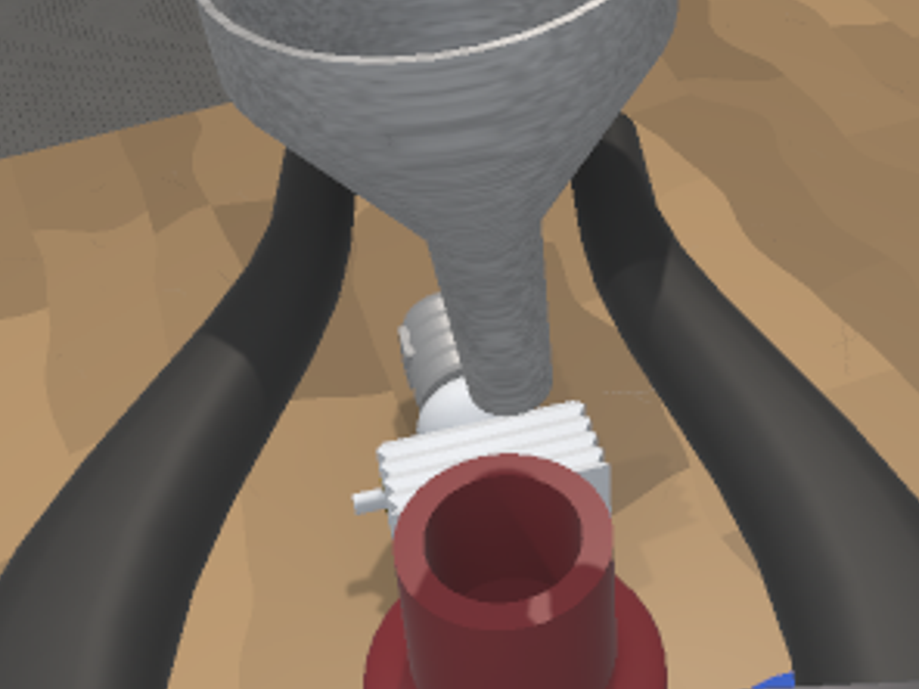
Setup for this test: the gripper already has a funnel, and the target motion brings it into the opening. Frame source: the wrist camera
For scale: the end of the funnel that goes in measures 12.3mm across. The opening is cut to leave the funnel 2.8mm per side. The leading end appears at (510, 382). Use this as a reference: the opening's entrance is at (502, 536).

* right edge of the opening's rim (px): (582, 528)
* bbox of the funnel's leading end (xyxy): [468, 350, 552, 416]
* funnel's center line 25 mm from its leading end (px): (482, 223)
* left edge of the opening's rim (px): (423, 543)
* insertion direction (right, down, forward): [0.05, 0.85, 0.53]
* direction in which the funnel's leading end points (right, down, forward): [0.11, 0.78, 0.61]
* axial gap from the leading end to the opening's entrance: 12.1 mm
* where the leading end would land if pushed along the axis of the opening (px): (516, 457)
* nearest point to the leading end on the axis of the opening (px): (496, 459)
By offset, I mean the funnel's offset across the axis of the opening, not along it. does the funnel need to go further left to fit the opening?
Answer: yes
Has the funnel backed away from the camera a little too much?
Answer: Yes
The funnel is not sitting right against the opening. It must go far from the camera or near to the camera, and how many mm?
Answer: Near to the camera, by 11.6 mm.
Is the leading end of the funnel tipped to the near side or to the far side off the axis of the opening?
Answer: far side
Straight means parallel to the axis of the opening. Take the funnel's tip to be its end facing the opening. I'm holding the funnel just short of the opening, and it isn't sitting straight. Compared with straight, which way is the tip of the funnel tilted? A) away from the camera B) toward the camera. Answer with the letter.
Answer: A
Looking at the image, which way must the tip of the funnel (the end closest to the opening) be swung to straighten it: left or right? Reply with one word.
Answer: left
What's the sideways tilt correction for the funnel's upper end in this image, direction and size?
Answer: Right, 4°
